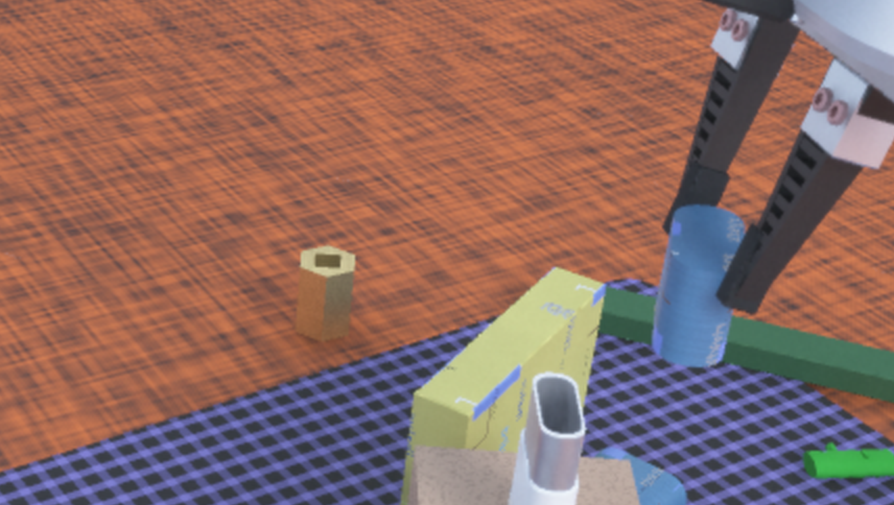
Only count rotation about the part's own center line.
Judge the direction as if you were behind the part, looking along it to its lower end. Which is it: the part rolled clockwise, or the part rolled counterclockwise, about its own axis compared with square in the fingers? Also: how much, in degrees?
clockwise, 18.9°
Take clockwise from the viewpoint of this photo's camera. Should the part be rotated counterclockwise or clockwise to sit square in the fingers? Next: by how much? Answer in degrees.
counterclockwise, 18.9°
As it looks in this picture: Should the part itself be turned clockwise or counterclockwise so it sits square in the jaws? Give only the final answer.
counterclockwise
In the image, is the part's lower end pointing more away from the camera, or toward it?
away
